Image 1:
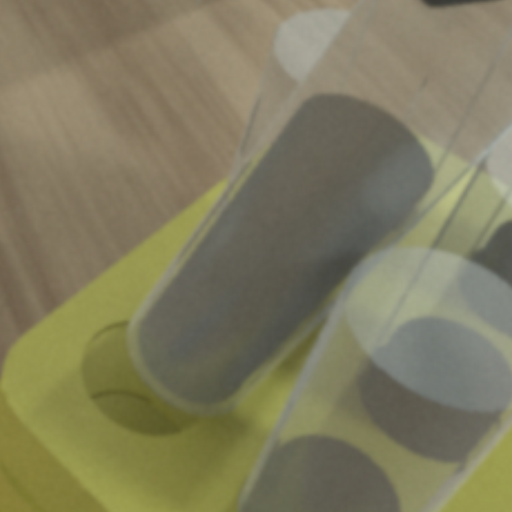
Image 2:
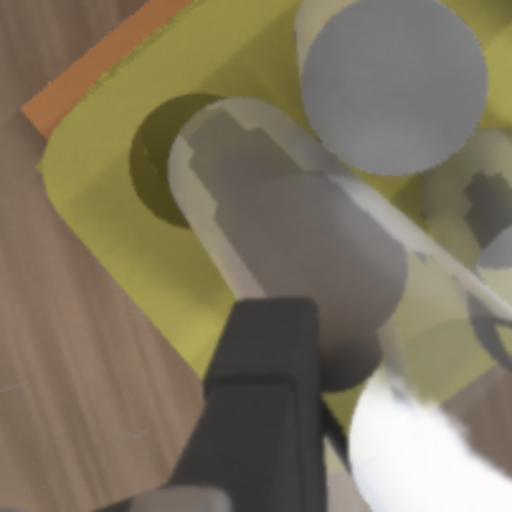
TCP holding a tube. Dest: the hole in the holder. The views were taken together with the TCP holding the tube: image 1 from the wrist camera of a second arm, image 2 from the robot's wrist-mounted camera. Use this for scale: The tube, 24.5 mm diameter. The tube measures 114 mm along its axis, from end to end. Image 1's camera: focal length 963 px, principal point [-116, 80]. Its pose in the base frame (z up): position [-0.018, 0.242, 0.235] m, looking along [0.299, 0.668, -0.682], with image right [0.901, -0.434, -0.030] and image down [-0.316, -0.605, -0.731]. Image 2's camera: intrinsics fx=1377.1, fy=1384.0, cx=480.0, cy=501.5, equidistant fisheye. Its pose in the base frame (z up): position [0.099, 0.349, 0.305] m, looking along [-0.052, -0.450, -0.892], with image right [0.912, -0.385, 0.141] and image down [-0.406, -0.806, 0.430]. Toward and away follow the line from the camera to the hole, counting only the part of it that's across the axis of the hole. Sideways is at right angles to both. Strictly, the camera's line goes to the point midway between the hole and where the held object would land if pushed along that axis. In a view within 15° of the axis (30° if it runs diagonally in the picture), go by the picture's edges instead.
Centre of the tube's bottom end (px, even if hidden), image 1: [186, 357]
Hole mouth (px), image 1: [146, 375]
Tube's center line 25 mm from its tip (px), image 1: [245, 286]
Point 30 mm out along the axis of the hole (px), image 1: [172, 285]
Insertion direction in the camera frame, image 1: [0.03, 0.73, 0.68]
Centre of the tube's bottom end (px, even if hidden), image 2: [236, 165]
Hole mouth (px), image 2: [198, 162]
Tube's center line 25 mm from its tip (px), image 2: [268, 202]
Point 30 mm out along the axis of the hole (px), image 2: [188, 200]
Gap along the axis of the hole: 5.5 mm
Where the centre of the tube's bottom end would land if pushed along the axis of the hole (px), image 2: [237, 159]
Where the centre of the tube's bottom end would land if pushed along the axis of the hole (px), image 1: [181, 372]
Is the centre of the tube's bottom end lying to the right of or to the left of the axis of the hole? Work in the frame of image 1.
Right
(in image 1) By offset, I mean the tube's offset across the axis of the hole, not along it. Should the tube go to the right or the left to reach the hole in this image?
The left
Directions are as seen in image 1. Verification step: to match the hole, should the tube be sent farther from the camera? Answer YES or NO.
NO
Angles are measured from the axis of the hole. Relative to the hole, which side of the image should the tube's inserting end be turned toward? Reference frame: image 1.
Right
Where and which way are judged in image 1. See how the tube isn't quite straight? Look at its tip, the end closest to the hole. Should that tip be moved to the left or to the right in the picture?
Right
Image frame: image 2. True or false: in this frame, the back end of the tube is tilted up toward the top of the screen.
False
